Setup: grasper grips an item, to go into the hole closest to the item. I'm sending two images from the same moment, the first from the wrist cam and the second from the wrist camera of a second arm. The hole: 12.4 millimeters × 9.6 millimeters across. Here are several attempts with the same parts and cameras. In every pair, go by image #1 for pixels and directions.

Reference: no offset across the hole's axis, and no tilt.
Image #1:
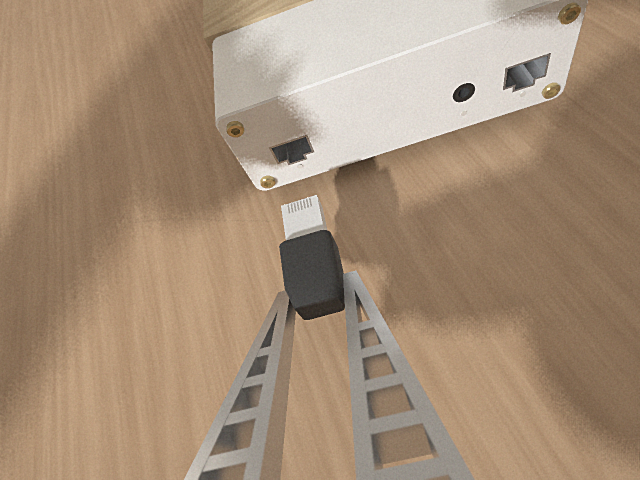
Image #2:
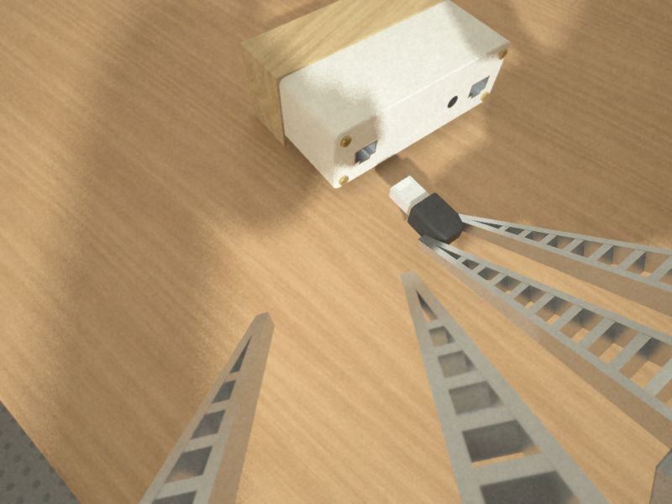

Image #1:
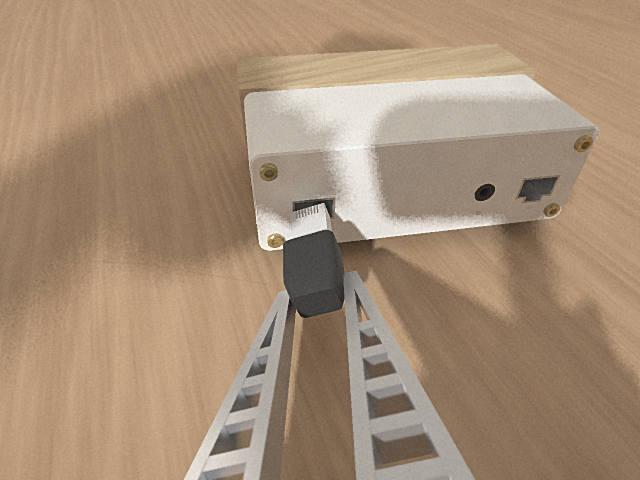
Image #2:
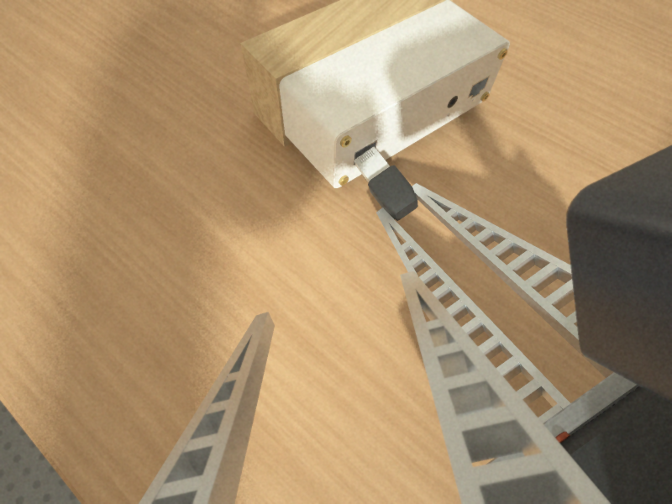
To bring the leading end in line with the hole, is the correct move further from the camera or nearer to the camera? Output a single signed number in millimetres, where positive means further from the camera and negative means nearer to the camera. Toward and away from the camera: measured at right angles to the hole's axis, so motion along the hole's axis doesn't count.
-0.2
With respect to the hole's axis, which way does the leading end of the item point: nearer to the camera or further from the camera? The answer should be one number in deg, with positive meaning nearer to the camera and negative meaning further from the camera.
2
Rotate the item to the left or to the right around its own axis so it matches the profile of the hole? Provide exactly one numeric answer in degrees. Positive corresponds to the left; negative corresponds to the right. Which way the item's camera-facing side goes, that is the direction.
-18
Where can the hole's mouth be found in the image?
x=313, y=210

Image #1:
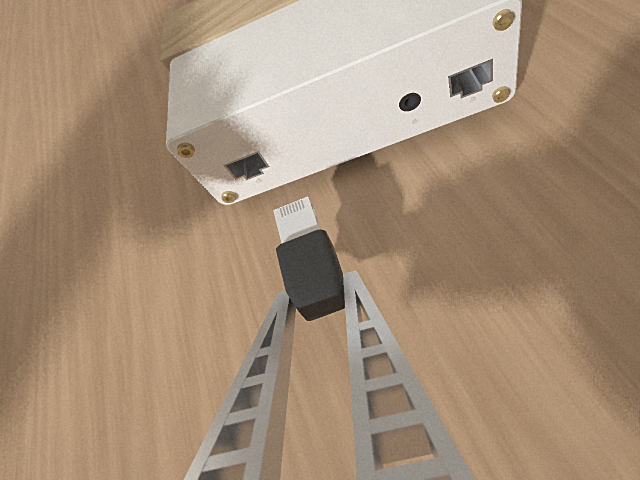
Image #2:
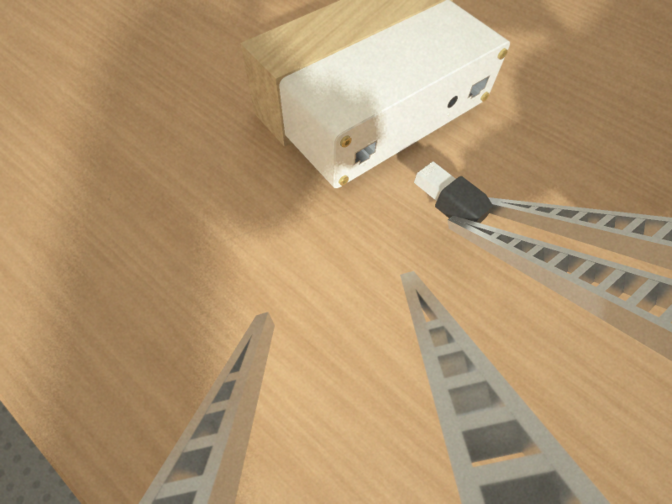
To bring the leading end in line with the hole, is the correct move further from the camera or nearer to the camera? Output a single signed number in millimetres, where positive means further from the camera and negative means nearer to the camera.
5.2
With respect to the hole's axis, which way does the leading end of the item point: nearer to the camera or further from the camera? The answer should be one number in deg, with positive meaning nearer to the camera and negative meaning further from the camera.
-2
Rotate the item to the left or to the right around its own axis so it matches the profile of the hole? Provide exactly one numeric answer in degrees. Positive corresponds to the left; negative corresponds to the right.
4
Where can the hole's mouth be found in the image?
x=246, y=165

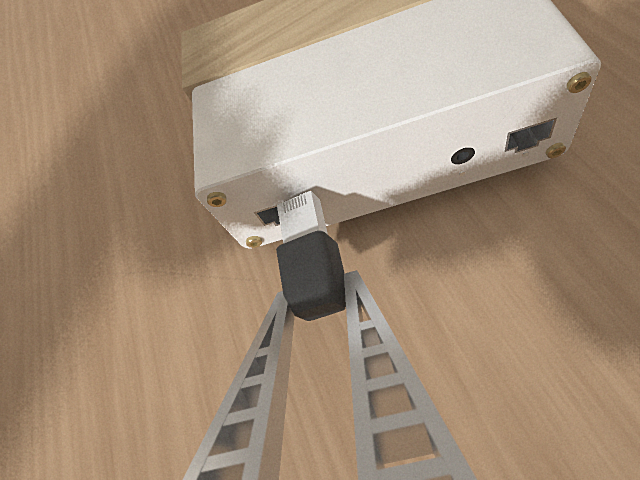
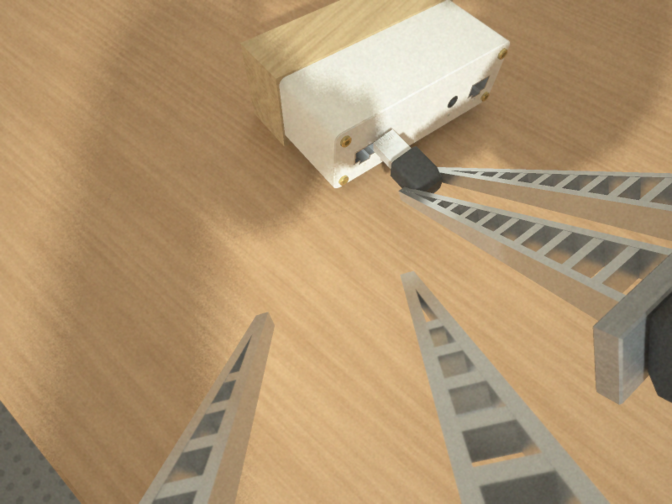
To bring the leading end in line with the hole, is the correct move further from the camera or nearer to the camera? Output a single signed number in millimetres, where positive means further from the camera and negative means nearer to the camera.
7.3
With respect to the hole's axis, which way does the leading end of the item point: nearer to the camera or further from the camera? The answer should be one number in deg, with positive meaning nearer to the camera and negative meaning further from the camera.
4
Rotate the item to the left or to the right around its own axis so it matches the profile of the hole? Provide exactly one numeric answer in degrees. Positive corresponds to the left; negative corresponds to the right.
-10
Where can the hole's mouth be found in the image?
x=278, y=213

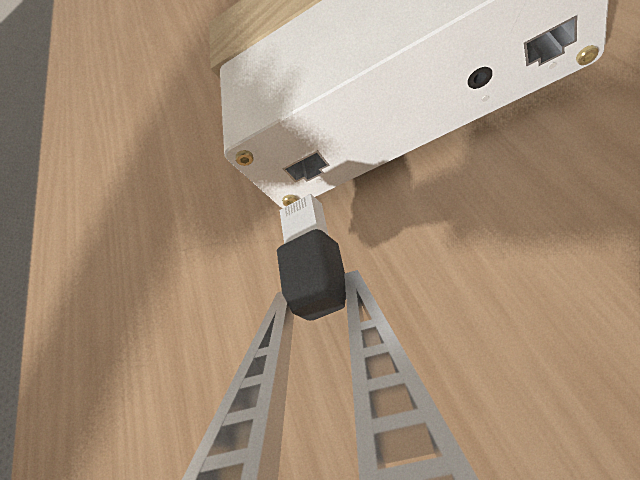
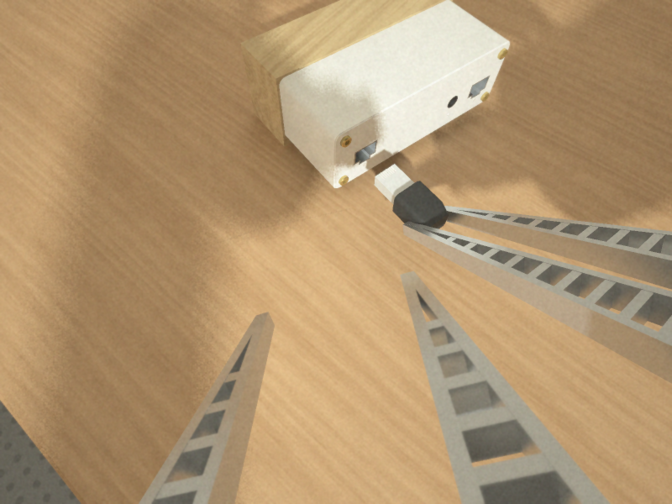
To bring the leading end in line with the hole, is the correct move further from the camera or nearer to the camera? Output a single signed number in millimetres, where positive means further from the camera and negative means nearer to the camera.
1.5
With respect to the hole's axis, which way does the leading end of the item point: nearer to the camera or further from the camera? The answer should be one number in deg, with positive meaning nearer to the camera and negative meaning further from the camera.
0
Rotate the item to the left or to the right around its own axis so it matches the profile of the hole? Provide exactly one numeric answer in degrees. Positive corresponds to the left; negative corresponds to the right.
-3
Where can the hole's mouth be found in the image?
x=306, y=166
